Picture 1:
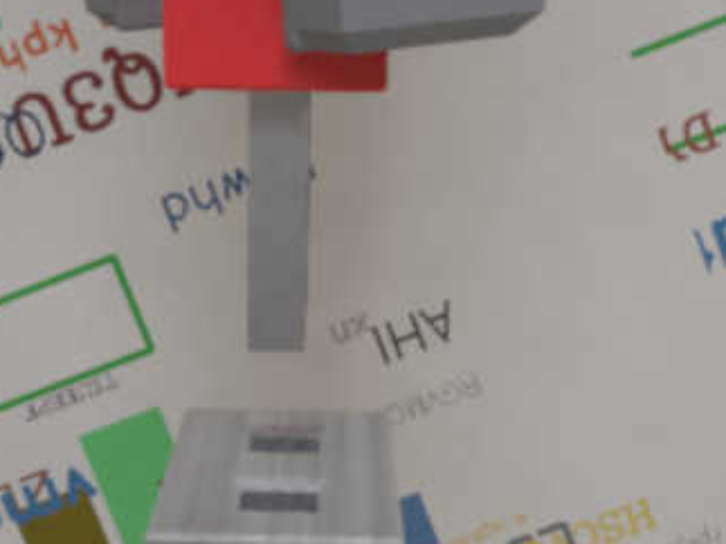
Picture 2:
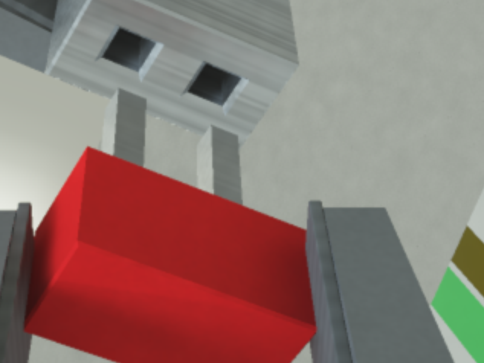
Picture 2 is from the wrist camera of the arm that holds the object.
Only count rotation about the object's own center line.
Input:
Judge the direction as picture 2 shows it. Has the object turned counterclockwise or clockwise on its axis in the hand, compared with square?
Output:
Clockwise

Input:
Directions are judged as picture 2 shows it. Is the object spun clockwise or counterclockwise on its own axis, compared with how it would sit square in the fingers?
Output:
Clockwise

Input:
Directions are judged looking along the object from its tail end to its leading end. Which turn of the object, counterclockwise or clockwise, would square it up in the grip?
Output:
Counterclockwise

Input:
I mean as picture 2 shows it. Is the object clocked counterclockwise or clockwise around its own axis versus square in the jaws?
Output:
Clockwise
